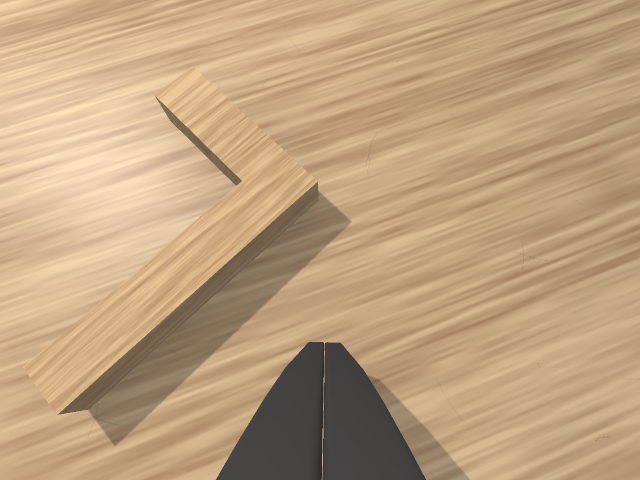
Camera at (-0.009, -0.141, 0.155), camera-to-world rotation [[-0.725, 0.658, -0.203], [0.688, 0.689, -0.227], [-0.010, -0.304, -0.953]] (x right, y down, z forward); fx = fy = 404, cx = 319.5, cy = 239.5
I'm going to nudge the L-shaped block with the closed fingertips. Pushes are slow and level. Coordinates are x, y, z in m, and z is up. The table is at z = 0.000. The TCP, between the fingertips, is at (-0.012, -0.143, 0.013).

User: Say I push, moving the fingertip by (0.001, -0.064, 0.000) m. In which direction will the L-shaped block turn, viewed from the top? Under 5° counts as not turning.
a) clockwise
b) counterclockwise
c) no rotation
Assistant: c
